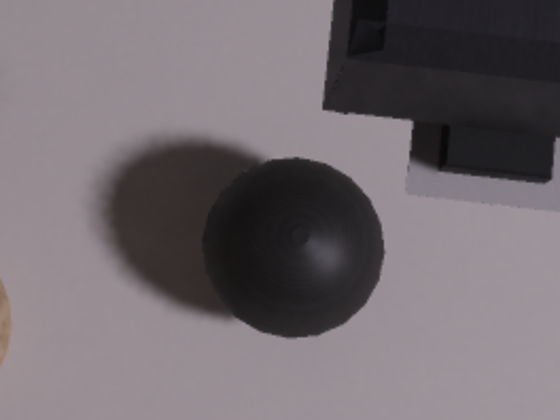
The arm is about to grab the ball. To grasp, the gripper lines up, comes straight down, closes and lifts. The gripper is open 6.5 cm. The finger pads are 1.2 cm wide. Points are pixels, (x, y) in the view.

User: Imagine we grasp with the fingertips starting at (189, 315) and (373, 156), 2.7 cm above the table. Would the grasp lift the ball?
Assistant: Yes
